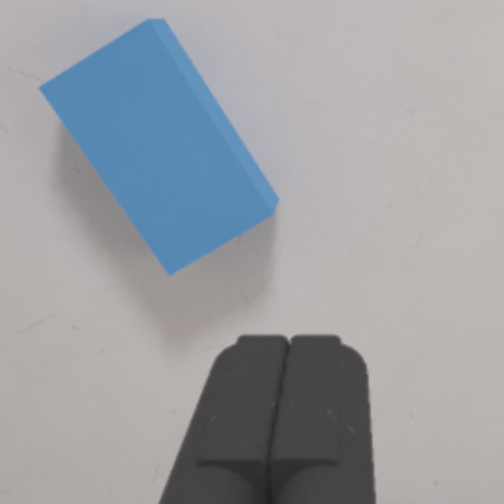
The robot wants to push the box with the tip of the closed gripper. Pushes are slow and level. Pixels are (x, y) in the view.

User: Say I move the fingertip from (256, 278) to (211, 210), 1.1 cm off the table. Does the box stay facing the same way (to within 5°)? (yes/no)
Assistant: yes
